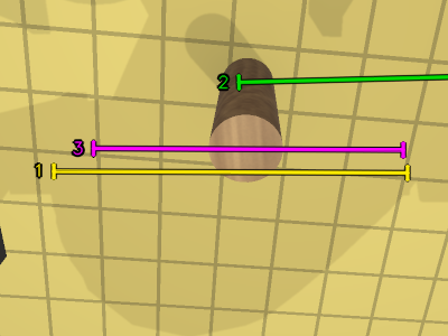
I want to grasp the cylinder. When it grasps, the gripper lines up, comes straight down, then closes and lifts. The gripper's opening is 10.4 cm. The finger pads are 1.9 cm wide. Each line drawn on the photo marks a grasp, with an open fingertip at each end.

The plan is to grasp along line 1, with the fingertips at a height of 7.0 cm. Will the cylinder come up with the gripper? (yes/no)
no
